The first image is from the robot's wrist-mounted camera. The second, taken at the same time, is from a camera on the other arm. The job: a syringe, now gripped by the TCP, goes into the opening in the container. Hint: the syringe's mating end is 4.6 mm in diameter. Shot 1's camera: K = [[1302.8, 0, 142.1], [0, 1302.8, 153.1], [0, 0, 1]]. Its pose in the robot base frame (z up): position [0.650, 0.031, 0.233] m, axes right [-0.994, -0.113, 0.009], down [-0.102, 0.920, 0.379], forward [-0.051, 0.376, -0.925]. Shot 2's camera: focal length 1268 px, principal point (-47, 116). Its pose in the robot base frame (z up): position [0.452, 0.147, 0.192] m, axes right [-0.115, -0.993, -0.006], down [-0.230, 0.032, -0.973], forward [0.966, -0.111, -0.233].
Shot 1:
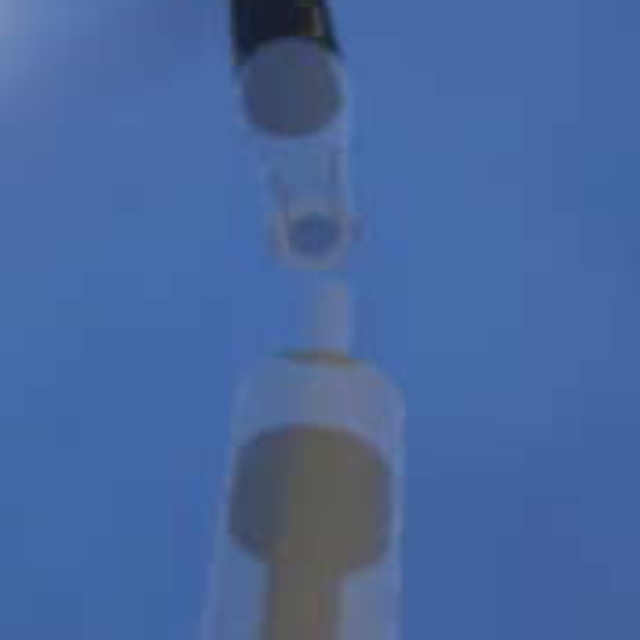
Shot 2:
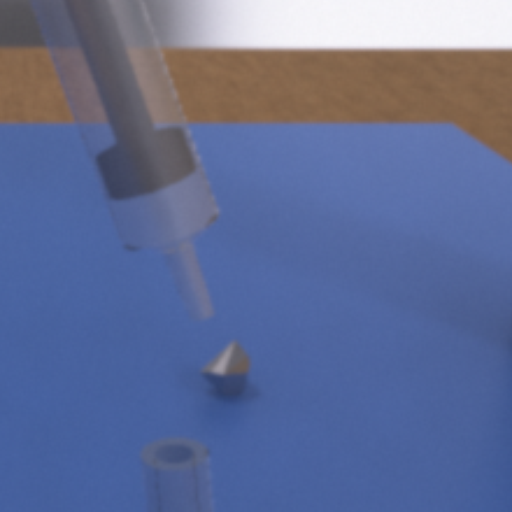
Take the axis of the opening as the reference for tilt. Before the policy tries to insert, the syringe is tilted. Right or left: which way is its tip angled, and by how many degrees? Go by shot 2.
Right, 15 degrees
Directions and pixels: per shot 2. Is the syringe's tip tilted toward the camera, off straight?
Yes.
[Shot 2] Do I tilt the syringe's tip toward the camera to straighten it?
No.
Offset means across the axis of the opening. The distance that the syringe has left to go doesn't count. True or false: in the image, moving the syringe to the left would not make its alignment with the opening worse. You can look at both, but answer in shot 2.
True
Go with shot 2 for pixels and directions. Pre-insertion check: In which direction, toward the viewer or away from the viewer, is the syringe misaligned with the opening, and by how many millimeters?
Away from the viewer, 2.7 mm
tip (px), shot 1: (330, 291)
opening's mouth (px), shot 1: (313, 236)
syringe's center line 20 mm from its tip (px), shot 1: (315, 457)
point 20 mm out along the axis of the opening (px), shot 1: (330, 340)
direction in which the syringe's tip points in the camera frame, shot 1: [0.17, -0.65, 0.74]
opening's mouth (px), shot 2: (174, 453)
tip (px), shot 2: (202, 315)
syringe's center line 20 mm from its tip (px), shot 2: (156, 192)
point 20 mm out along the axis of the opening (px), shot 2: (163, 329)
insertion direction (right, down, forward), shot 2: [0.12, 0.97, 0.22]
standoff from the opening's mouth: 20.7 mm
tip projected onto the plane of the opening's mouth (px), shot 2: (212, 443)
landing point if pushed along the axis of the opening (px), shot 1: (313, 188)
